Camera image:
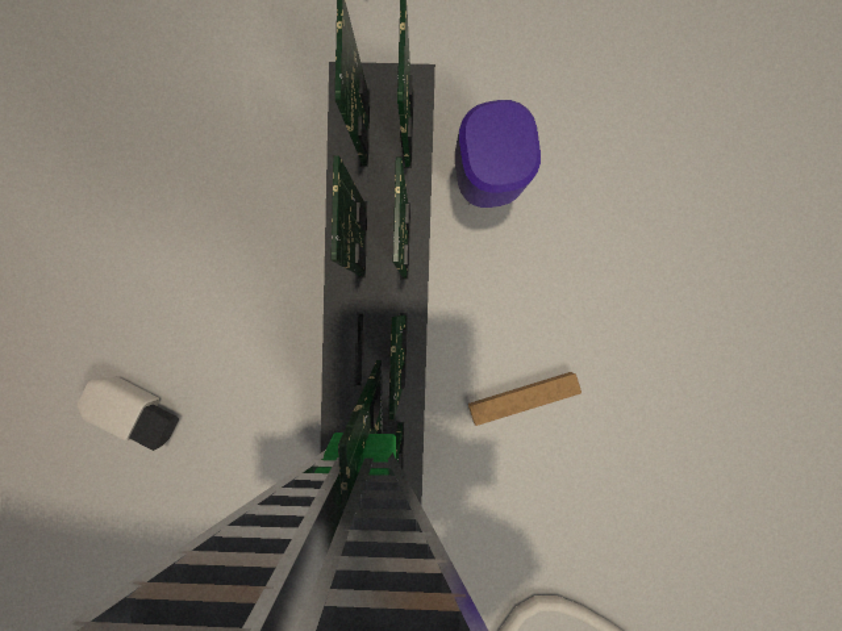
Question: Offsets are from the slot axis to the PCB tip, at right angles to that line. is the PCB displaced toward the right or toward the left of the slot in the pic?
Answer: toward the right

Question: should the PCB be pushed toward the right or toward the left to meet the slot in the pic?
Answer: toward the left

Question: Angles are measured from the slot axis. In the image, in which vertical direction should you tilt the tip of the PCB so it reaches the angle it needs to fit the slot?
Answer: Down

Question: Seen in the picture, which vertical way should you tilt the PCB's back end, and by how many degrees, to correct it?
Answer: Up, 11°

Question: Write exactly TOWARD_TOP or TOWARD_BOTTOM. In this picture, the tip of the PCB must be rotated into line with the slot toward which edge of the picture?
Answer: TOWARD_BOTTOM

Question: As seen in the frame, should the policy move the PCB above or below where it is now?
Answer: Above

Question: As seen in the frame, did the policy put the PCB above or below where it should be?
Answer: Below
